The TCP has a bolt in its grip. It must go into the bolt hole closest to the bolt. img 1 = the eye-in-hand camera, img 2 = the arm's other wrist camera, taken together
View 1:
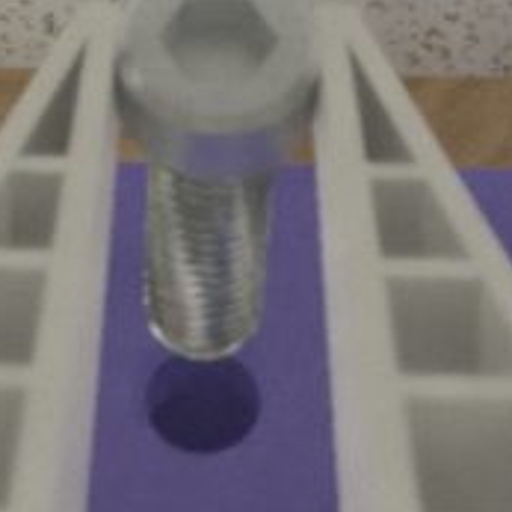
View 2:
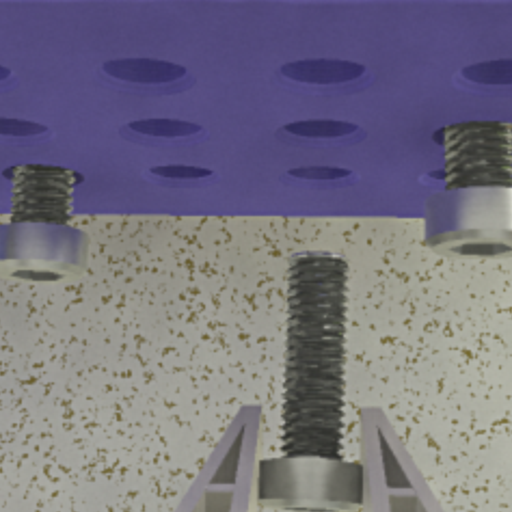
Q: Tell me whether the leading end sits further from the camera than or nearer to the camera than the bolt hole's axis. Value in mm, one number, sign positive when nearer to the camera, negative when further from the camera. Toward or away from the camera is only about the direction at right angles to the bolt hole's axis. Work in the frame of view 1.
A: 0.0

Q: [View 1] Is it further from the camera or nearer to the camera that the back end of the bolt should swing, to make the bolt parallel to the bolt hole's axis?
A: Further

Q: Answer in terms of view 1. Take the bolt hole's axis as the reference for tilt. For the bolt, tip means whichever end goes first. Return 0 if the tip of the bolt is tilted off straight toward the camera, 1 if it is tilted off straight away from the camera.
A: 1

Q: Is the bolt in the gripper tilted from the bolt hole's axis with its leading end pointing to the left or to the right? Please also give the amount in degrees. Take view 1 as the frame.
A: Left, 2 degrees
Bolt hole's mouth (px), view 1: (202, 392)
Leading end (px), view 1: (203, 309)
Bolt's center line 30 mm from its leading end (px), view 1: (218, 44)
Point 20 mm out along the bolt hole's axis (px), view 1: (203, 226)
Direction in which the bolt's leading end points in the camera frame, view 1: [0.00, 0.71, 0.70]
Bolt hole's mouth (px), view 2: (319, 178)
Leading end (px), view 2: (318, 258)
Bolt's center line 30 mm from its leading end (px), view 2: (309, 504)
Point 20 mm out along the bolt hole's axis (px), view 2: (318, 335)
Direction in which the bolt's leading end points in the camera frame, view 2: [0.05, -0.96, 0.27]
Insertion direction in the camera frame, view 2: [0.02, -0.97, 0.23]
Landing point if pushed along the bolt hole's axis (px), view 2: (319, 178)
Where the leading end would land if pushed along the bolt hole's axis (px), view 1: (202, 393)
